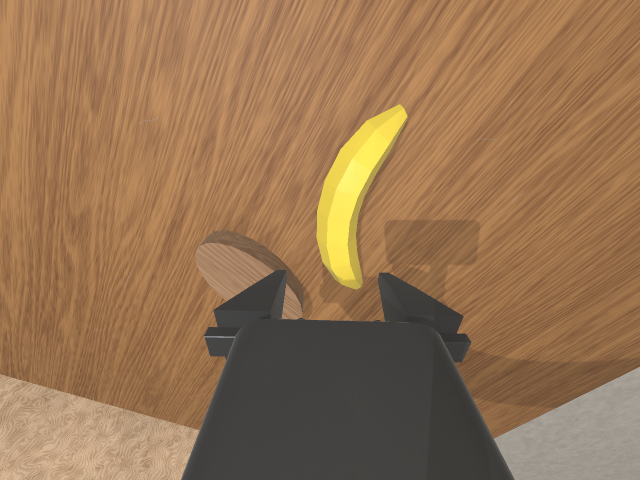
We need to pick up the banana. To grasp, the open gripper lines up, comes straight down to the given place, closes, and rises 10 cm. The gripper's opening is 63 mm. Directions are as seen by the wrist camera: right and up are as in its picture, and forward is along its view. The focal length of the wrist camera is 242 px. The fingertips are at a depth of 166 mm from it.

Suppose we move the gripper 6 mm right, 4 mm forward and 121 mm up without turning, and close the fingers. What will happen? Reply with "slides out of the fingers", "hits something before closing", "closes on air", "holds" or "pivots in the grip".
closes on air
